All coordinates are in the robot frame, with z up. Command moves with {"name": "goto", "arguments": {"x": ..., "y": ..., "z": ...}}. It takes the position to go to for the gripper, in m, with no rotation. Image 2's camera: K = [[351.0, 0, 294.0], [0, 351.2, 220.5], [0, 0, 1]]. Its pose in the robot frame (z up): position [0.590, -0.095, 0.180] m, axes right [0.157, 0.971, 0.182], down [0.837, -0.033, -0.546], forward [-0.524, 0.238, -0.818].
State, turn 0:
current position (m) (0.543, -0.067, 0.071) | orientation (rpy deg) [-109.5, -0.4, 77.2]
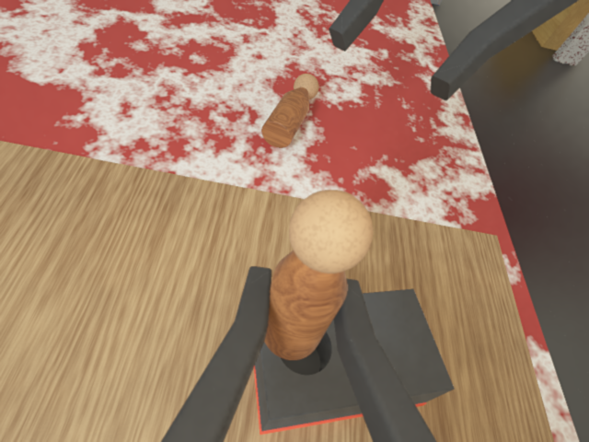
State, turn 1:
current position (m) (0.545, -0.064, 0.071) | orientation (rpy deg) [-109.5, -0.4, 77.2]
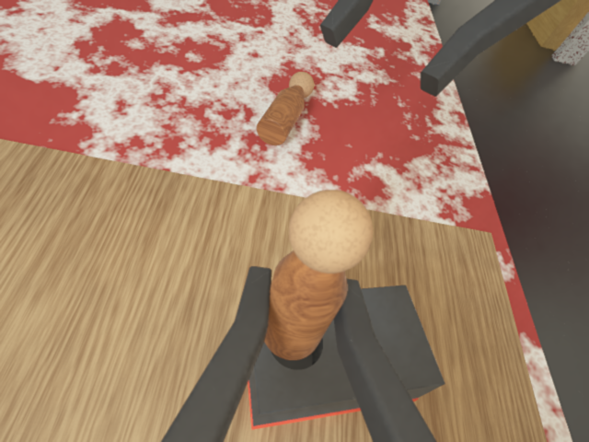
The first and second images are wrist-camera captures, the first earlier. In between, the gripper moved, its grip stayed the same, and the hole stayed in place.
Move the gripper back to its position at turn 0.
{"name": "goto", "arguments": {"x": 0.543, "y": -0.067, "z": 0.071}}

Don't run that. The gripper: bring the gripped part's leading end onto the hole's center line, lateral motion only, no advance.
{"name": "goto", "arguments": {"x": 0.543, "y": -0.058, "z": 0.071}}

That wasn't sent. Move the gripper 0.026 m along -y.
{"name": "goto", "arguments": {"x": 0.545, "y": -0.090, "z": 0.071}}
